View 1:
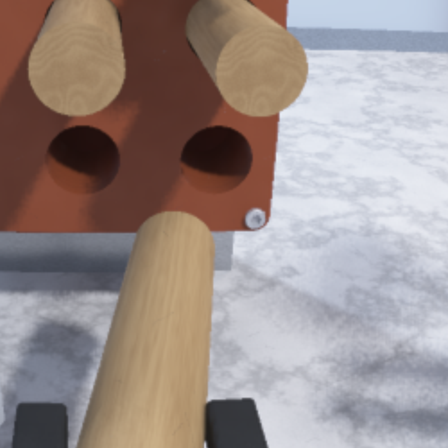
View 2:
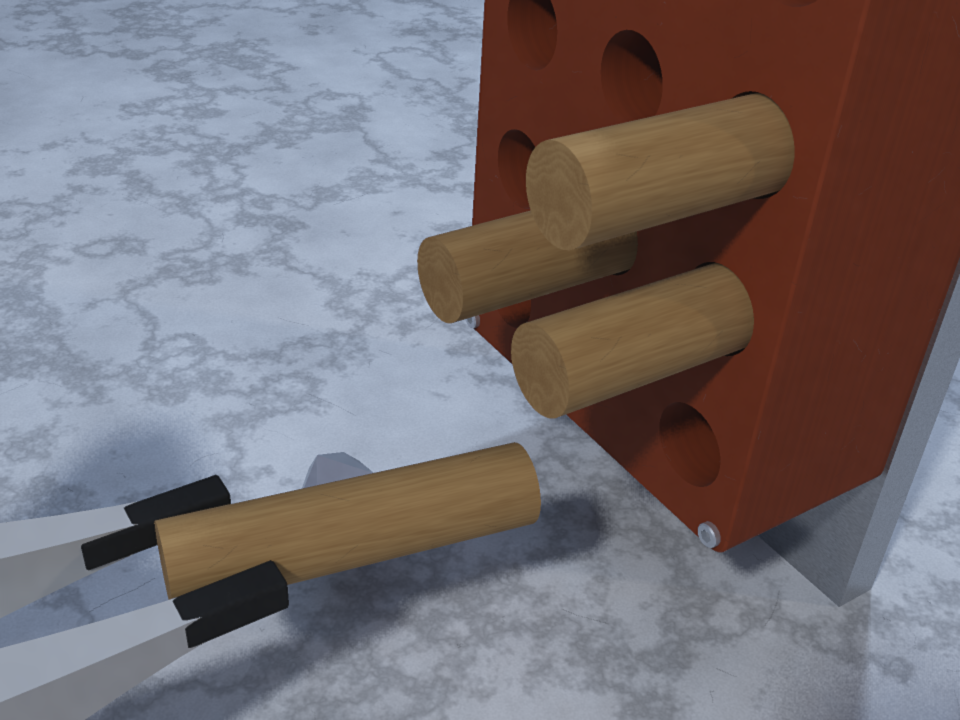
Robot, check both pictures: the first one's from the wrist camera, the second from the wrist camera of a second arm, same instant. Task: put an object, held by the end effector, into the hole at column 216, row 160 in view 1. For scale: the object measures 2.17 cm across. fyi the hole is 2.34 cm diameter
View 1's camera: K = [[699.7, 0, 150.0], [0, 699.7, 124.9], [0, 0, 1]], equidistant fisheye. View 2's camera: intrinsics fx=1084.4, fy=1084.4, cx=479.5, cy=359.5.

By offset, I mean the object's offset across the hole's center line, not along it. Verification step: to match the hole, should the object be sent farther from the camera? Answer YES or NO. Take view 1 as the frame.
NO

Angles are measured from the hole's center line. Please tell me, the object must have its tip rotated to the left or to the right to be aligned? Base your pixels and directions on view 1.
To the left.

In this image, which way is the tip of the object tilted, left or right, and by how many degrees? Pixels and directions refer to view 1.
Right, 9 degrees

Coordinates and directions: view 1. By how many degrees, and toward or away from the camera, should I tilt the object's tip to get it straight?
4 degrees, toward the camera.

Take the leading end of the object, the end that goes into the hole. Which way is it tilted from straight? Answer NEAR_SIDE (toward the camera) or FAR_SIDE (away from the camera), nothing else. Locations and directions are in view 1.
FAR_SIDE

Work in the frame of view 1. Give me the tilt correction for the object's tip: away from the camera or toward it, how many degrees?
Toward the camera, 4°

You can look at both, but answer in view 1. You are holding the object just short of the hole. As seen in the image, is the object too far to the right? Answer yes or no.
No

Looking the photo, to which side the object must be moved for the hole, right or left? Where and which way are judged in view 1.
Right
